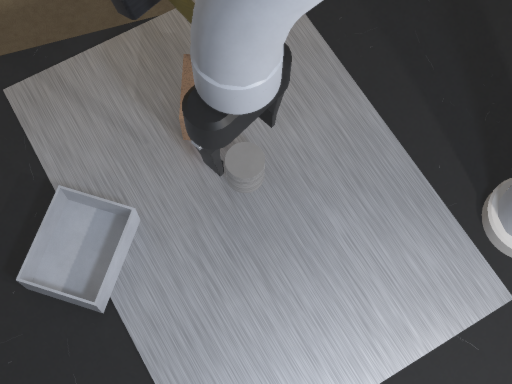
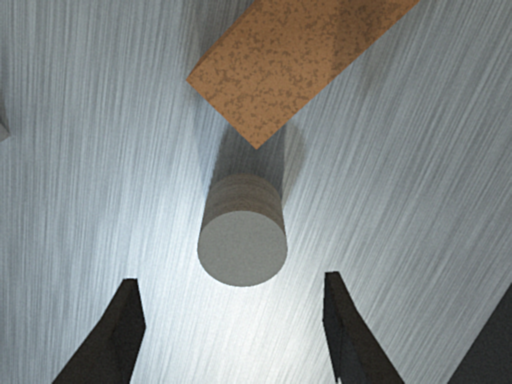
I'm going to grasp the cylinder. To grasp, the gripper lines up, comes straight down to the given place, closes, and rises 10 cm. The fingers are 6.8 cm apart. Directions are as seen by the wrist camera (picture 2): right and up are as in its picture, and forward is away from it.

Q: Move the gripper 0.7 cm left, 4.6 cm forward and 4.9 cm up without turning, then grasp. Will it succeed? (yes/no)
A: no

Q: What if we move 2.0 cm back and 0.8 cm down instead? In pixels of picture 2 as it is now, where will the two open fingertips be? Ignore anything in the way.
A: [126, 344] and [332, 337]

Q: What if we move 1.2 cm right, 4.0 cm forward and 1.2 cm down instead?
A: [190, 306] and [334, 301]
